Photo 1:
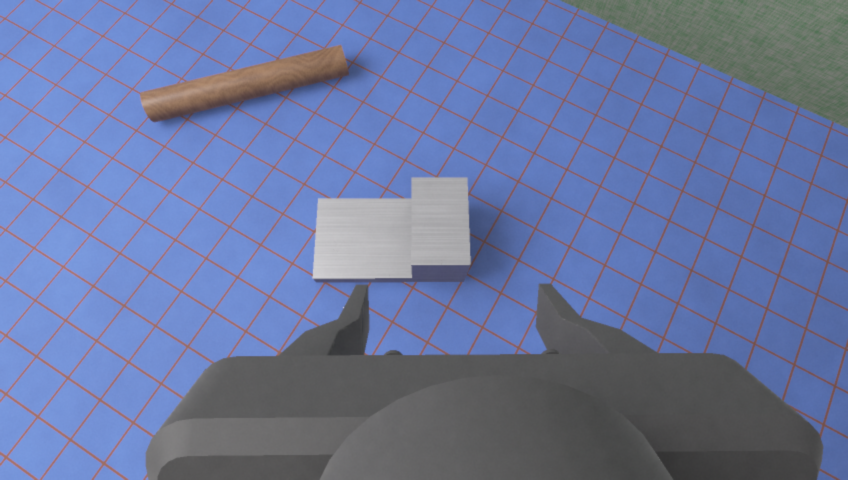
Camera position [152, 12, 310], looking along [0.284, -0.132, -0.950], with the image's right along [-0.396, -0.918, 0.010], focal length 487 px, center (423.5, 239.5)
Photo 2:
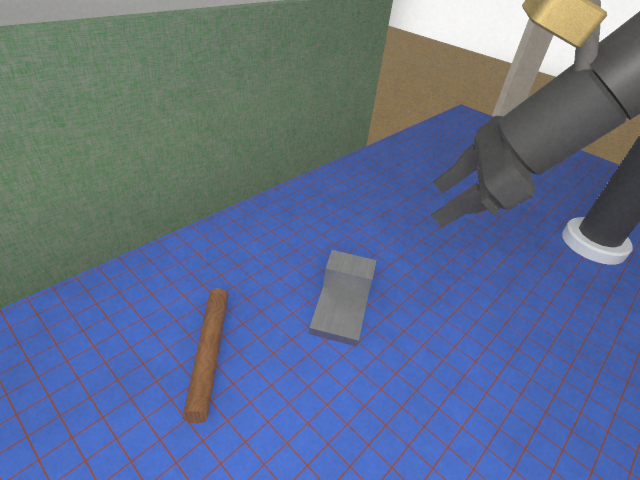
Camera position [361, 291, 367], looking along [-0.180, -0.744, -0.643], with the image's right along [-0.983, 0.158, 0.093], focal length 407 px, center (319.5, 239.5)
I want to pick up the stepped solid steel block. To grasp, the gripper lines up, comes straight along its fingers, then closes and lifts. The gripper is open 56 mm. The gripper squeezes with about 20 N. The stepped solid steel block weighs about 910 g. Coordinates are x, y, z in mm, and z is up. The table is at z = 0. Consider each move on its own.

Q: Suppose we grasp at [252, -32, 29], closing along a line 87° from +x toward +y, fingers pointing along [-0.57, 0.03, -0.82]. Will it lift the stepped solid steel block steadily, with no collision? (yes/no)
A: no

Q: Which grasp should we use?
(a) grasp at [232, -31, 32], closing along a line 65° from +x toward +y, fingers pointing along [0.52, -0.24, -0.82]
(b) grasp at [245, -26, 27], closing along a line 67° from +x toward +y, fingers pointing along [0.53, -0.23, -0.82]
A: (a)

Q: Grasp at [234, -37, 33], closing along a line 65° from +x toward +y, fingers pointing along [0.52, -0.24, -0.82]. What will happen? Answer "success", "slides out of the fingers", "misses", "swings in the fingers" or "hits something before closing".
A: success

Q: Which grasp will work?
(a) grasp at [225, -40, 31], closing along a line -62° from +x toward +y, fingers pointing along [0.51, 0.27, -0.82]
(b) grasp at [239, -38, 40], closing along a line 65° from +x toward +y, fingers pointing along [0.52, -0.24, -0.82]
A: (b)

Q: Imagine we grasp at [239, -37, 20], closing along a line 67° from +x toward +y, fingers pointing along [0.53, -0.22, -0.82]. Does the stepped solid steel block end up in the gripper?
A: Yes.

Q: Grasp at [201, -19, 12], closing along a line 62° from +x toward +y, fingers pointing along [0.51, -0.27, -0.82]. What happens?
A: The fingers miss it, and close on air.
